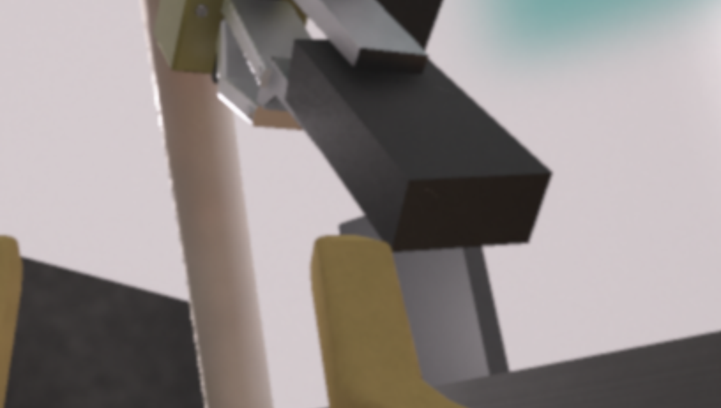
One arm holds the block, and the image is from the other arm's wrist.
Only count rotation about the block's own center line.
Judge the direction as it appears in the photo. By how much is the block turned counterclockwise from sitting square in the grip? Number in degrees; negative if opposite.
7
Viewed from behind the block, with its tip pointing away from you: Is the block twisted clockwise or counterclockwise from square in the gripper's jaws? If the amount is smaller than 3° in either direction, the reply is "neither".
Clockwise
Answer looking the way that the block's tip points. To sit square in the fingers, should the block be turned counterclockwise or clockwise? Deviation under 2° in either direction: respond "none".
Counterclockwise
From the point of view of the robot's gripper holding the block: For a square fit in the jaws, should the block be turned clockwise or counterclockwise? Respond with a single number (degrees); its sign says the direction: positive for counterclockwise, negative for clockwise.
7
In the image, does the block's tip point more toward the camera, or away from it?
Toward
